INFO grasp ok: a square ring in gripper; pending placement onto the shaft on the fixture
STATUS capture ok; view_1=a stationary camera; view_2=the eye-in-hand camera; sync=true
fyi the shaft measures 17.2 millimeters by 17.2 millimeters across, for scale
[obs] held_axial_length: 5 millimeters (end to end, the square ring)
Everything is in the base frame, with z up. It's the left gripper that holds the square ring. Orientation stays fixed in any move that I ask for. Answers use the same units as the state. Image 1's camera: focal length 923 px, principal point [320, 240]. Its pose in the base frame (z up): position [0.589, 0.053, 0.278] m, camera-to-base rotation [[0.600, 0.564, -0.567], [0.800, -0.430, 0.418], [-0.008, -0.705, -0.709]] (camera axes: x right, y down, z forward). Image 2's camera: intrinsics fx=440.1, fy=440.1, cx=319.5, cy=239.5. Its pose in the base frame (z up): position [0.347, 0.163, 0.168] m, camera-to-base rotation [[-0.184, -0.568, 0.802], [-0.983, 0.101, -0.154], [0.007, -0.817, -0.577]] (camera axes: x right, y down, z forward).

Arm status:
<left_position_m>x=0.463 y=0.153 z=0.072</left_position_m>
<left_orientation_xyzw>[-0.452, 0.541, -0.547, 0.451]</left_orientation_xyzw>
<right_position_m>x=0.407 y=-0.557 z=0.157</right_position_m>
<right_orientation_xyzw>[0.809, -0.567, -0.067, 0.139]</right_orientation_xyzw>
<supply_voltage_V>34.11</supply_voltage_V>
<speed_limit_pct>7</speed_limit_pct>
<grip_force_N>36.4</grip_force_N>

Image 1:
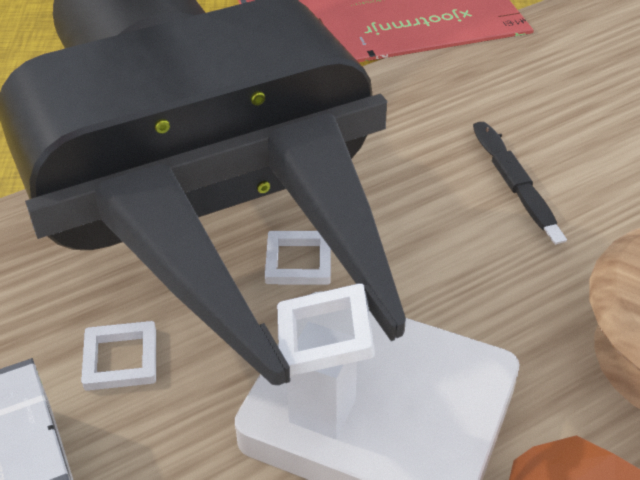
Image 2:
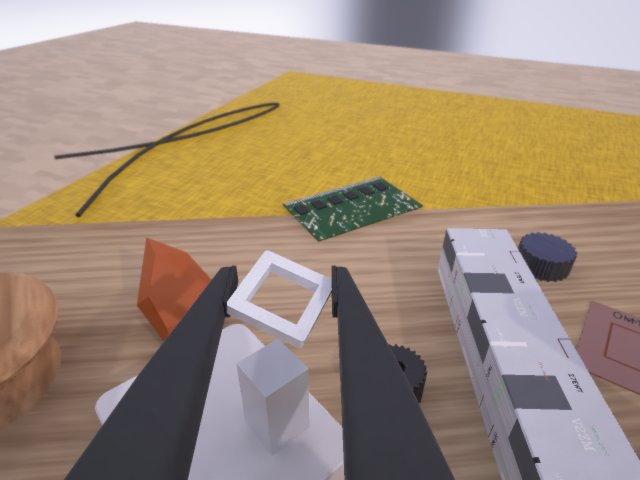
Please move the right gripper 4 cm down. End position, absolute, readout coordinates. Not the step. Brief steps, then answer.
Now at x=0.407 y=-0.557 z=0.157
Move by x=0.000 y=0.000 z=-0.040
x: 0.407 + 0.000 = 0.407
y: -0.557 + 0.000 = -0.557
z: 0.157 - 0.040 = 0.117
Final answer: x=0.407 y=-0.557 z=0.117
